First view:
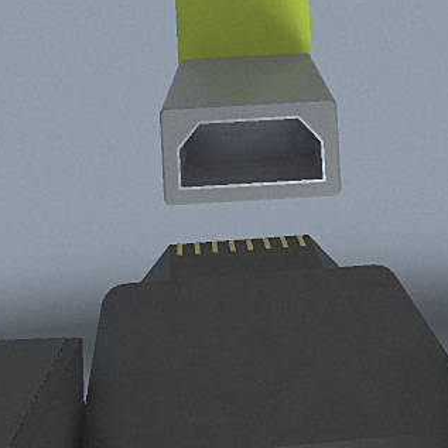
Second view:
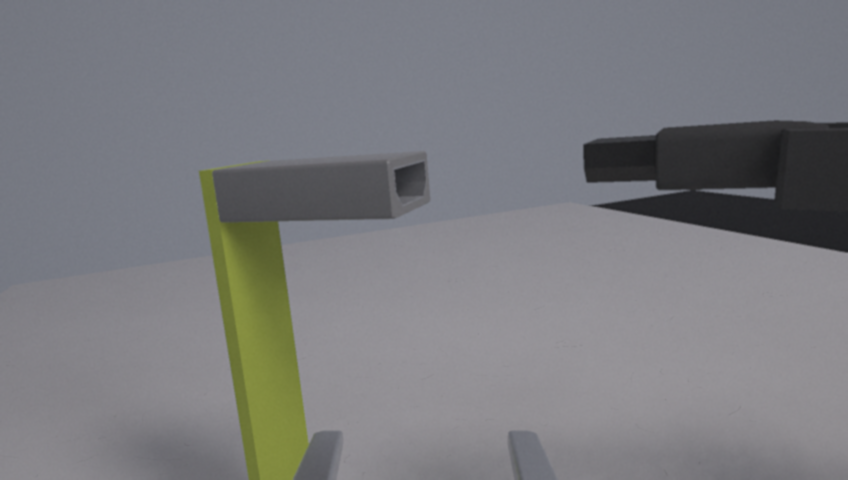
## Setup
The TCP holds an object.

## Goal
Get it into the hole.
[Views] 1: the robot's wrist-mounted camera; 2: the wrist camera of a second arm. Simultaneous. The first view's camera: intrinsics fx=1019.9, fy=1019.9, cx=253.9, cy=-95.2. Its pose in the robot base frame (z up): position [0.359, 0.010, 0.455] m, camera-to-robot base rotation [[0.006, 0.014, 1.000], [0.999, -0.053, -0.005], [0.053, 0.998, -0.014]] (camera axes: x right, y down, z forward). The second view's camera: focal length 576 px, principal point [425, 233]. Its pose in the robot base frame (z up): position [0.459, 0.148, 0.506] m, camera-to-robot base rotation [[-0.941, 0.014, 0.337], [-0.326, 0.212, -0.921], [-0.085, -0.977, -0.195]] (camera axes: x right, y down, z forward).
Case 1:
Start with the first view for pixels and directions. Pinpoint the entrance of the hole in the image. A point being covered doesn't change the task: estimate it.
[250, 152]
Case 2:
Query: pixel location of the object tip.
[241, 281]
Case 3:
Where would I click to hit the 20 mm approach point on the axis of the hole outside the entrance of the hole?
[252, 186]
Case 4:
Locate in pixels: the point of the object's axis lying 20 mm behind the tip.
[258, 362]
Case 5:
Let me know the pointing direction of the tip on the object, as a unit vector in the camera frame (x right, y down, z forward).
[-0.09, 0.02, 1.00]
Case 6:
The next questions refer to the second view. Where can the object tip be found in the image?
[590, 160]
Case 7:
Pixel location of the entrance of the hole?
[411, 182]
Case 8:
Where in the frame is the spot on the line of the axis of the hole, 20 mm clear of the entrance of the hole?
[485, 179]
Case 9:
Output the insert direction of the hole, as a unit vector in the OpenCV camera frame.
[-0.93, 0.01, 0.36]
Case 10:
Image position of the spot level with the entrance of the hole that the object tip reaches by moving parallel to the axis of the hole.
[413, 169]
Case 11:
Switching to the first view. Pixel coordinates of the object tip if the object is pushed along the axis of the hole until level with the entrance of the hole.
[239, 174]
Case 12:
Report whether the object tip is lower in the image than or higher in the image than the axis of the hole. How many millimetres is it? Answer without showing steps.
3 mm lower
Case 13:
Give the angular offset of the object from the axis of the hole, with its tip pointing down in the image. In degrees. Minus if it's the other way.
0
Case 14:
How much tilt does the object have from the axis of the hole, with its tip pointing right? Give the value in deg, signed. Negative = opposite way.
-4
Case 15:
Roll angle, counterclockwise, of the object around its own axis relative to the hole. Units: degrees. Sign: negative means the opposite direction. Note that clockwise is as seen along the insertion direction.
0
